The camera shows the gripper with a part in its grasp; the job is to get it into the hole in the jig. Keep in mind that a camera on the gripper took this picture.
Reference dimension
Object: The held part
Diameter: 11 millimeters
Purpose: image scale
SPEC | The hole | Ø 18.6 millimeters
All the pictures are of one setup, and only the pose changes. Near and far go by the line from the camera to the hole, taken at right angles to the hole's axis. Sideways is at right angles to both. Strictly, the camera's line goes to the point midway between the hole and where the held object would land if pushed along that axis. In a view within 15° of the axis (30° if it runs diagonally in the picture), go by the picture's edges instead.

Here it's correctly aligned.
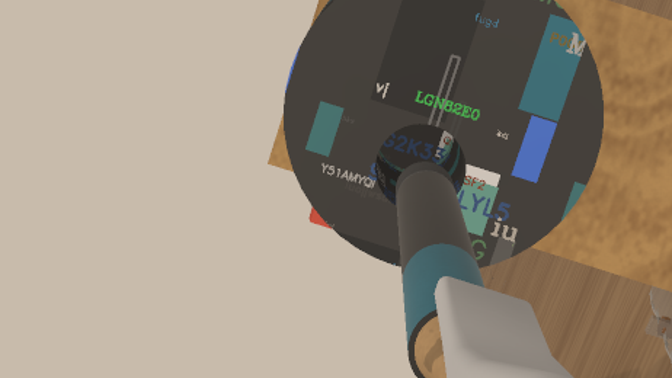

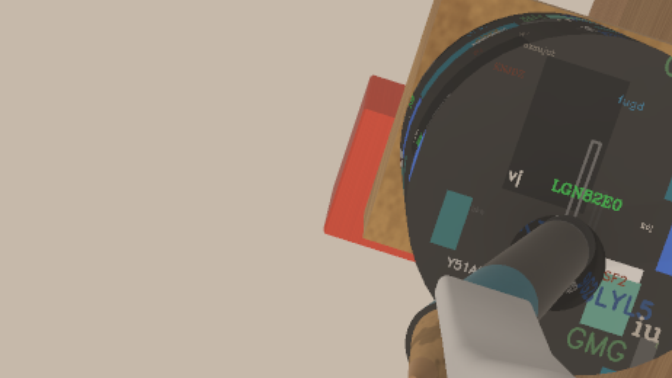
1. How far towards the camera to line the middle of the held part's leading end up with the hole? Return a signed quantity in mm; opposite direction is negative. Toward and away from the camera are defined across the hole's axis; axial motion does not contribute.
-2.9
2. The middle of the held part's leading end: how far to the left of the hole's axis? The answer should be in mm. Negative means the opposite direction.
-3.4

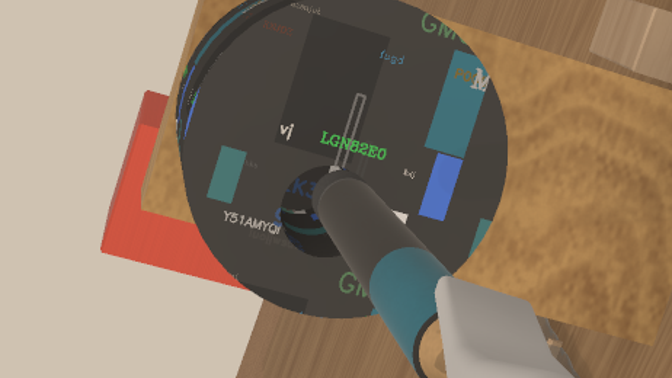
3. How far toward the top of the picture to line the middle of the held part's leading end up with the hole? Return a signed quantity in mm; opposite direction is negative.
-5.2
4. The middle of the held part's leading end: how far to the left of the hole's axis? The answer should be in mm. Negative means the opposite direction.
-0.8

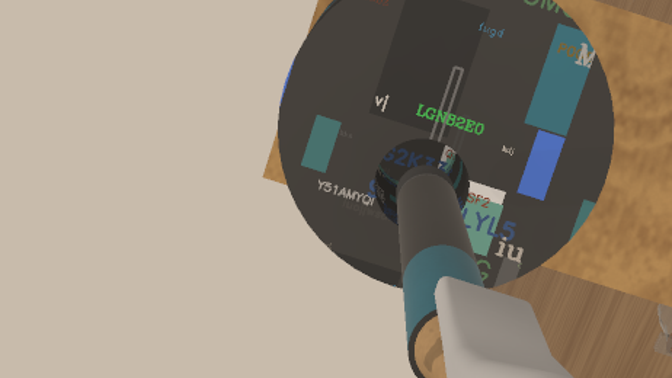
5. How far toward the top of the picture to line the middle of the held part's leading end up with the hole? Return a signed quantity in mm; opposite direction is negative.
-0.3
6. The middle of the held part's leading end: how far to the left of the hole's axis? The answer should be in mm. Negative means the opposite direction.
-0.3

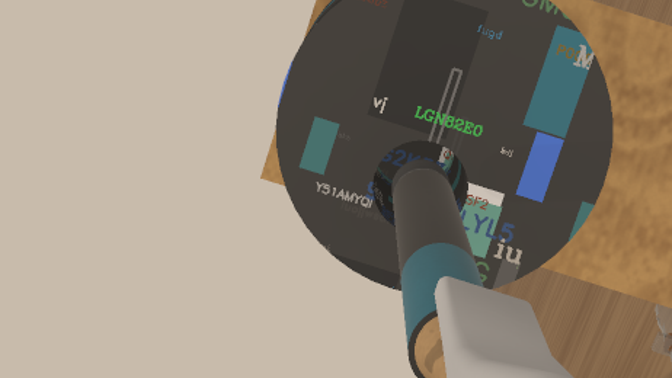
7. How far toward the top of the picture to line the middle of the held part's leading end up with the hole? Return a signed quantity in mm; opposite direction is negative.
-1.7
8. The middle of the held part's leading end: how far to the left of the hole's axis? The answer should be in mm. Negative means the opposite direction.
0.2
